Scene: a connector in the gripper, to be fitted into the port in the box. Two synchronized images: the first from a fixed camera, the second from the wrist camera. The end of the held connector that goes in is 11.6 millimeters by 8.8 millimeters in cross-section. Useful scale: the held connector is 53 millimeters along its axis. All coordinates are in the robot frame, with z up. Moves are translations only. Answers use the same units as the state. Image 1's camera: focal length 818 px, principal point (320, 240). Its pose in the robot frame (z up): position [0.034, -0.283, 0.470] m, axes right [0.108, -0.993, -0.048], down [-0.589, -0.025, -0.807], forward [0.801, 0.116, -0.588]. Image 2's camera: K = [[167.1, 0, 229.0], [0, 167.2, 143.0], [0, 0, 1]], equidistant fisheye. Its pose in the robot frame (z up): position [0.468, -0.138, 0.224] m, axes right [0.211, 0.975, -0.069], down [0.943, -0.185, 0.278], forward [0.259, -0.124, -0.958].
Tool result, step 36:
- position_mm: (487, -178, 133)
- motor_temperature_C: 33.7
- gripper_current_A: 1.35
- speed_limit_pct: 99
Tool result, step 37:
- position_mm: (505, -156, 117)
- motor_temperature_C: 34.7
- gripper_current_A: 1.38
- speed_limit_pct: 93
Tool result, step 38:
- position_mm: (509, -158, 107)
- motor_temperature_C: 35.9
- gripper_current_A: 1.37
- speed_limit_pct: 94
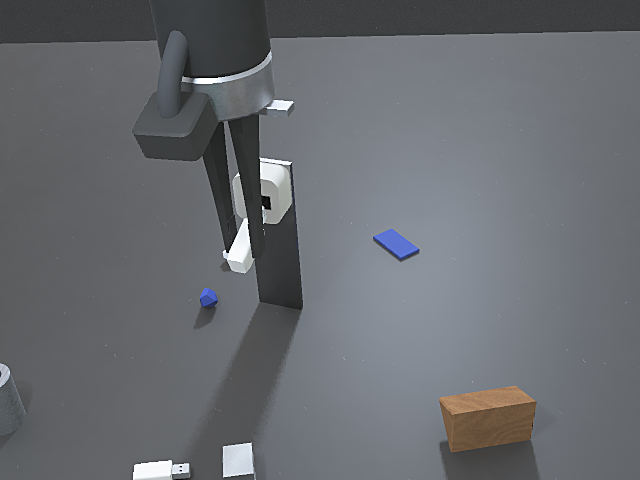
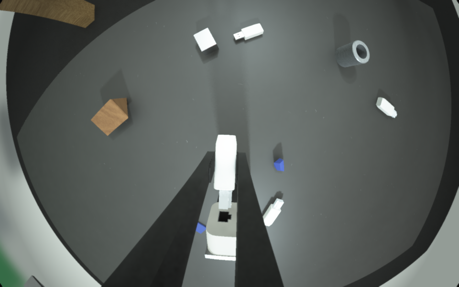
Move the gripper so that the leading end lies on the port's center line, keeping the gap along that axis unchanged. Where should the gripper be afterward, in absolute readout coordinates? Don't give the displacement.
(509, -158, 108)

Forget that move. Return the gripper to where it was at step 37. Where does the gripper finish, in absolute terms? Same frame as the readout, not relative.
(505, -156, 117)

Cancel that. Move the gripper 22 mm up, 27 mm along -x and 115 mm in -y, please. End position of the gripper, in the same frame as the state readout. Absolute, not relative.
(482, -273, 129)

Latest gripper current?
1.37 A
